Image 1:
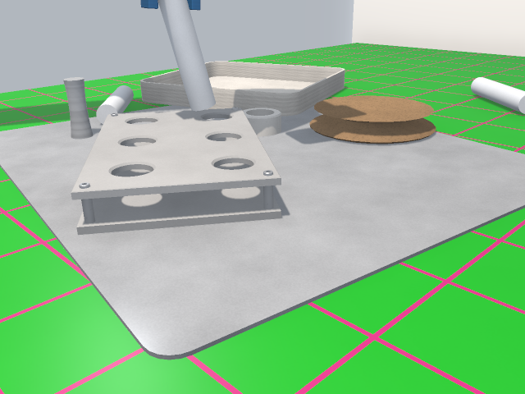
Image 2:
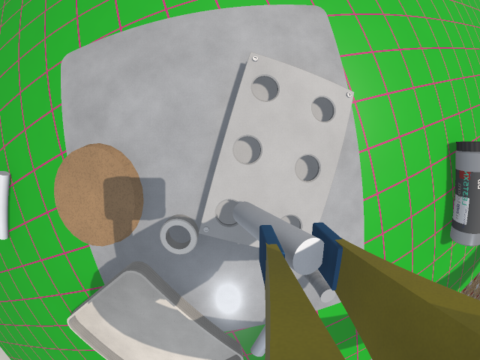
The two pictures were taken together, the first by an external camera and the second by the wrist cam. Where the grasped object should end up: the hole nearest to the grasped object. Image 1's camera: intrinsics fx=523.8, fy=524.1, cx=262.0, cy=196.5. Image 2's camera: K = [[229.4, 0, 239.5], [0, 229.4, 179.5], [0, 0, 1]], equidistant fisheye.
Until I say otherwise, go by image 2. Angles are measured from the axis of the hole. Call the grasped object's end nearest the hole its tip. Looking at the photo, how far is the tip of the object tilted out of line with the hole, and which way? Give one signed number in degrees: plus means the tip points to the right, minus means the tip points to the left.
-13.8°
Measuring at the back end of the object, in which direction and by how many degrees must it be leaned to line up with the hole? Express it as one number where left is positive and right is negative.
+13.8°
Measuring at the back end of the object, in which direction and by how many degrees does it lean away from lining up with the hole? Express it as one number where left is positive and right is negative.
-13.8°
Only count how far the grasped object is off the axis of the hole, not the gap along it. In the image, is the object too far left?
No
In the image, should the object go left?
Yes
